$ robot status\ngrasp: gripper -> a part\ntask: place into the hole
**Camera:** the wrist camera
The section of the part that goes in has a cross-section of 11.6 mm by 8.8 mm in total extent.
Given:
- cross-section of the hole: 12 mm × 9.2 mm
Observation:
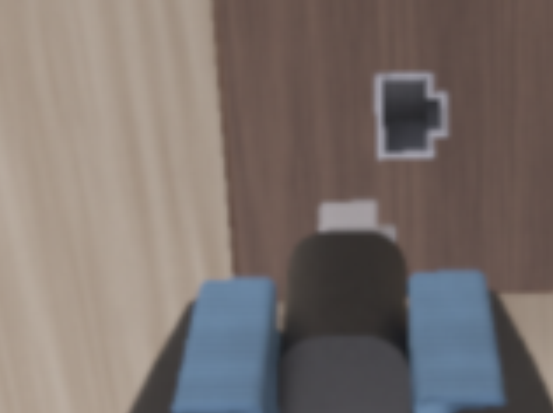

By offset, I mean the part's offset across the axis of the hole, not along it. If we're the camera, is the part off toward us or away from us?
toward us
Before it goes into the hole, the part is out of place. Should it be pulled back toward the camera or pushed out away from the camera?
Pushed out
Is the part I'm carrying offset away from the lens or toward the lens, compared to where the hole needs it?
It's offset toward the lens.
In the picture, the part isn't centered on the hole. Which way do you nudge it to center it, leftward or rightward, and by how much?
Rightward, 7.8 mm
